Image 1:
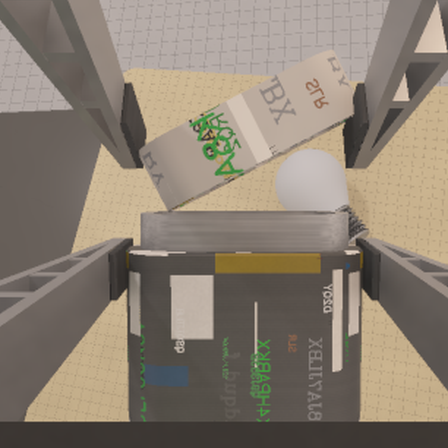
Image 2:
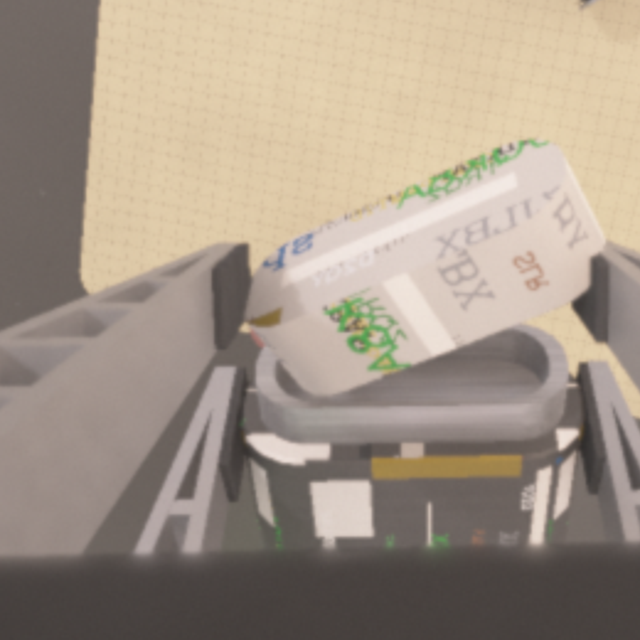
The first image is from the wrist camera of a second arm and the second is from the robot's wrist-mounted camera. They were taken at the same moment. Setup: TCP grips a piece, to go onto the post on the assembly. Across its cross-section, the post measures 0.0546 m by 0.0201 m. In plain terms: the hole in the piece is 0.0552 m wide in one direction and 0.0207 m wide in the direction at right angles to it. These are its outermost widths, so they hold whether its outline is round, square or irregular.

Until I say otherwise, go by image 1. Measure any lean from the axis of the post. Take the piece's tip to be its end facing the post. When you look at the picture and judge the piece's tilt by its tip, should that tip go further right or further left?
The tip should go further left.

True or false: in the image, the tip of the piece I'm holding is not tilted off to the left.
True

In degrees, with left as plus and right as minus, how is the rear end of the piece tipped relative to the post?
+27.3°

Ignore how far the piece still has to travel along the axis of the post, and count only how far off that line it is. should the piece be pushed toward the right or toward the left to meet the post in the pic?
toward the left

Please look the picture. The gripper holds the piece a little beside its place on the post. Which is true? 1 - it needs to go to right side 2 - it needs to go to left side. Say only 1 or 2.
2
